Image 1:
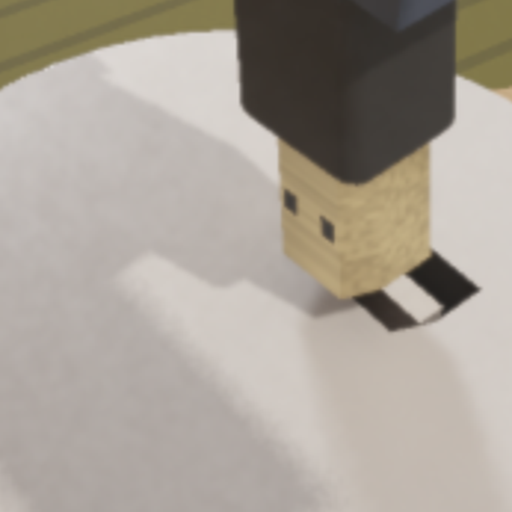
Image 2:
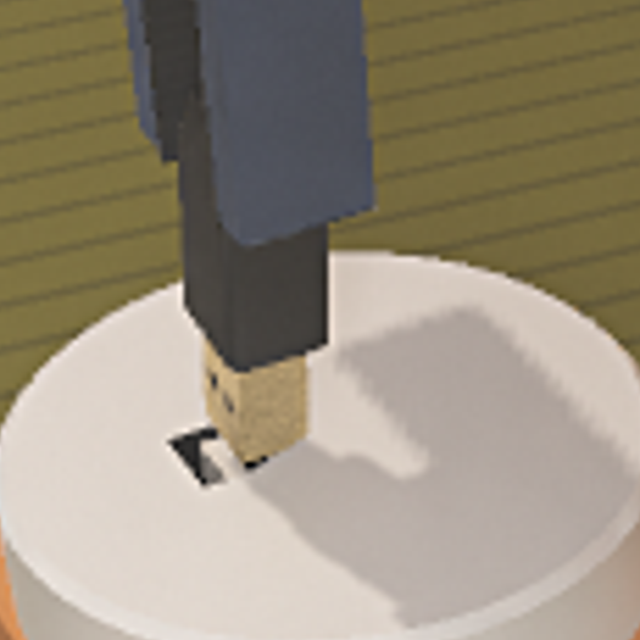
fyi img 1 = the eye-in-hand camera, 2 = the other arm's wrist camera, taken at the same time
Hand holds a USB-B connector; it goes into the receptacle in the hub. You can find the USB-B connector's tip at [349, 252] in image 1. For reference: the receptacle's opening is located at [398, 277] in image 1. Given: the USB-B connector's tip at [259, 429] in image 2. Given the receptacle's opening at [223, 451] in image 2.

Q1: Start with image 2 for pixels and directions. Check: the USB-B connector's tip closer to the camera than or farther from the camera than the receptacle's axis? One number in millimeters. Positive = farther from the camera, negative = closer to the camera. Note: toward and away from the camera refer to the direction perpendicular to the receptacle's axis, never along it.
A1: -0.9
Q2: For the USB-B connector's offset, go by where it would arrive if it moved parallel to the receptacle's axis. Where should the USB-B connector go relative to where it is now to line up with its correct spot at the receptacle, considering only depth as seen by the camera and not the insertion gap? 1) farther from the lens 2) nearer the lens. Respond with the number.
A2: 1
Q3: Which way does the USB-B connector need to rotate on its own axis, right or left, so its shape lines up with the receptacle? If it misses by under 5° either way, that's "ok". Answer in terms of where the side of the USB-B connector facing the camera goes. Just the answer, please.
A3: ok
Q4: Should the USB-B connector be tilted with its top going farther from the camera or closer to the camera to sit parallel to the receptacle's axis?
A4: Farther
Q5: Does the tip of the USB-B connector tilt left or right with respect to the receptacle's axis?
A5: Left
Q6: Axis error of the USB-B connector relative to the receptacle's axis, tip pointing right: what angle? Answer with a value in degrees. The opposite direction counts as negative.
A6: -4
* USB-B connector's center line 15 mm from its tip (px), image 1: [345, 80]
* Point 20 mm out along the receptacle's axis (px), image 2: [200, 269]
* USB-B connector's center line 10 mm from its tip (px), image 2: [257, 344]
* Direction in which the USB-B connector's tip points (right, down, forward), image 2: [-0.07, 0.67, 0.74]
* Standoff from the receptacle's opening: 2.7 mm
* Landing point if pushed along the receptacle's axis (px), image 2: [262, 452]
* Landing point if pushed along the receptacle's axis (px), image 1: [346, 279]
